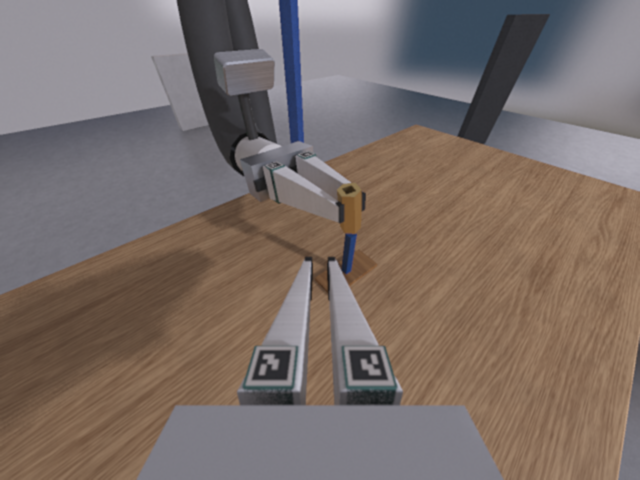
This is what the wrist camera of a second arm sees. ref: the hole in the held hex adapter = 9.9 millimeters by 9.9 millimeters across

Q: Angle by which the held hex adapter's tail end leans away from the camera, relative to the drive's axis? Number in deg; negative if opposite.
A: -6
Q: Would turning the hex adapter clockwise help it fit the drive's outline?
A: No.
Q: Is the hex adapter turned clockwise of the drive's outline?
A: Yes.
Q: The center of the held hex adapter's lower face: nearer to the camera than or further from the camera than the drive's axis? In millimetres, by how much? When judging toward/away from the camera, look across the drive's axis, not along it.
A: 2 mm nearer
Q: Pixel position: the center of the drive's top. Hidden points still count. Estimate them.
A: (351, 233)
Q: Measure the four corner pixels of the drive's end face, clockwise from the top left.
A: (344, 233), (351, 229), (357, 234), (351, 238)
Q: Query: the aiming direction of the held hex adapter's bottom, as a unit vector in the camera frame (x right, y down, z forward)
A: [0.13, 0.64, 0.76]
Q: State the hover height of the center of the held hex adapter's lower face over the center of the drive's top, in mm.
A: 11
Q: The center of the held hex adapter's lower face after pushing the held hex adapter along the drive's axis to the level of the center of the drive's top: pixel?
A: (349, 234)
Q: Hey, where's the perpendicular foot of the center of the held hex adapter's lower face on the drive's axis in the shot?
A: (352, 226)
